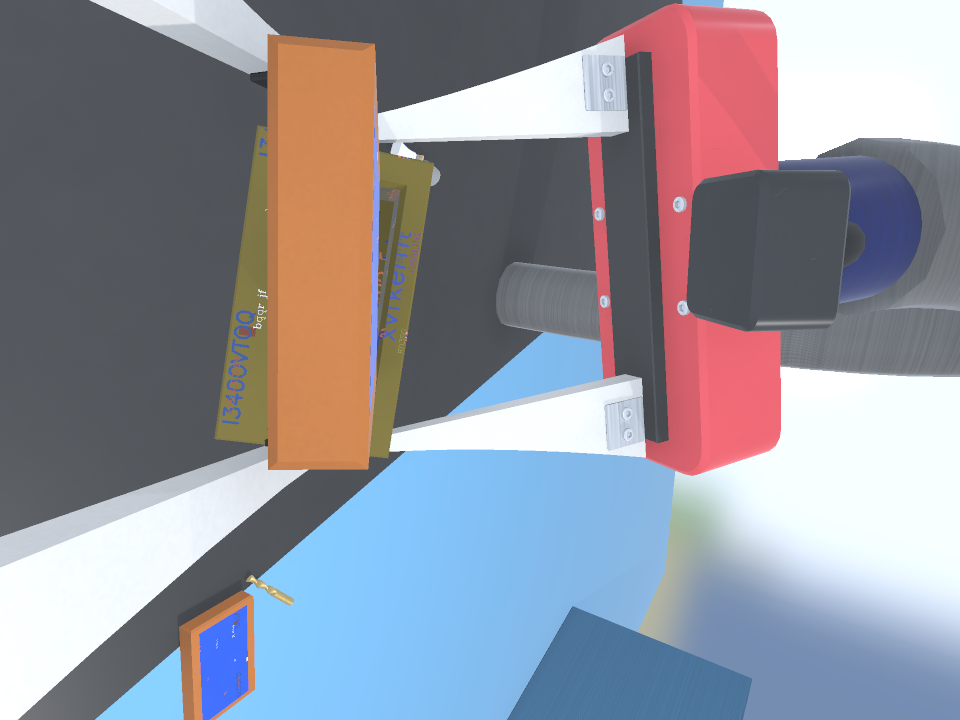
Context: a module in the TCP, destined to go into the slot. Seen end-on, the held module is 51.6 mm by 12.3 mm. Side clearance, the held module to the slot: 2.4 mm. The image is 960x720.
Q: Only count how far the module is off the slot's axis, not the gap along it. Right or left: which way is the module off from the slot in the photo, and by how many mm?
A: Right, 1.0 mm

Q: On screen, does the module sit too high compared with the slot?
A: Yes

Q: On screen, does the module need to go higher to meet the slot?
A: No

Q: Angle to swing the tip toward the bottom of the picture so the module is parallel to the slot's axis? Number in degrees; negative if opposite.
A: 1

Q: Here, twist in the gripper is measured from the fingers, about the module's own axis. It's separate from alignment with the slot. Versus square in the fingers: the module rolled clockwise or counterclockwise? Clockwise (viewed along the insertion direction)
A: Clockwise

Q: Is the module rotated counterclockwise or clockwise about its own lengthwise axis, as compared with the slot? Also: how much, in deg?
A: 8 deg counterclockwise

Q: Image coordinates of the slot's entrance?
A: (349, 295)

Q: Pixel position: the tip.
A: (353, 275)

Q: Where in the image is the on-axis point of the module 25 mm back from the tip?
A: (347, 273)

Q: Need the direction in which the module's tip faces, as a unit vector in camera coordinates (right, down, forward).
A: [-0.15, -0.11, 0.98]

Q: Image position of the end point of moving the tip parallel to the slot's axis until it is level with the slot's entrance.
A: (353, 275)

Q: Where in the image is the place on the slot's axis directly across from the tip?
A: (349, 295)

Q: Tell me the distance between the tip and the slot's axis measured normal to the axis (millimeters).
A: 5.1
